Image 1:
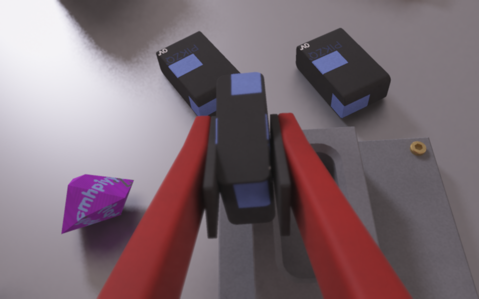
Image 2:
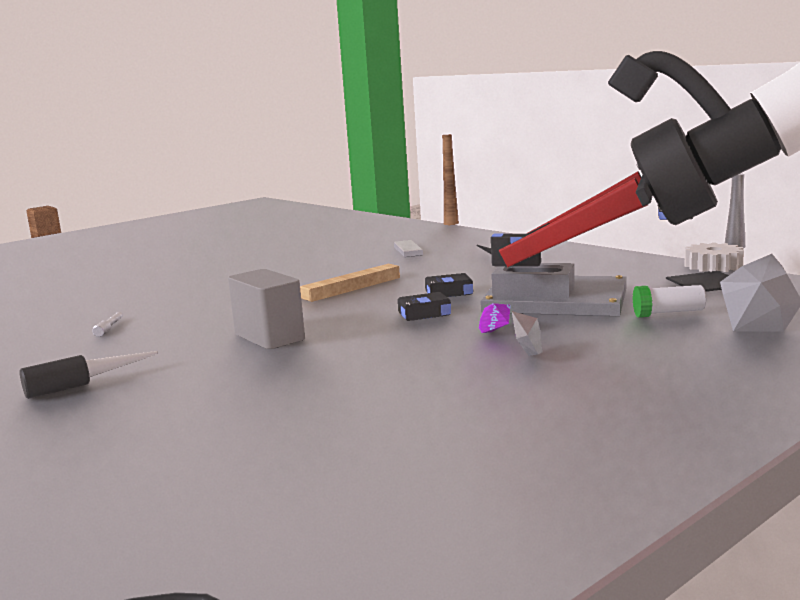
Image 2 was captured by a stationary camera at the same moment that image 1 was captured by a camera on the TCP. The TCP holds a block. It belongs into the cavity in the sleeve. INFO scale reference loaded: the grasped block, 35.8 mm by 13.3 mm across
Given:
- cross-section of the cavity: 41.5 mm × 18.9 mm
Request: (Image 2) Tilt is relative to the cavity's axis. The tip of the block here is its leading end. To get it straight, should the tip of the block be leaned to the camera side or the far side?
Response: Lean it 3° to the camera side.

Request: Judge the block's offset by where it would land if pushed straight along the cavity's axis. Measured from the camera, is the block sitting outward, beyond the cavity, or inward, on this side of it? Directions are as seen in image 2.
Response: Inward

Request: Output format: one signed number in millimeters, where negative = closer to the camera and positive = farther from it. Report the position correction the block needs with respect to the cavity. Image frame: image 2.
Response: 15.4

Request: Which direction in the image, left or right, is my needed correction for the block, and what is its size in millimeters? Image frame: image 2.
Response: Right, 12.5 mm

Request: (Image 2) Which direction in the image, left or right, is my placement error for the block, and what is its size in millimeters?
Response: Left, 12.5 mm

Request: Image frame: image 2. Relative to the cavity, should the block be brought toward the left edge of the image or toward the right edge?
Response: It should be brought toward the right edge.
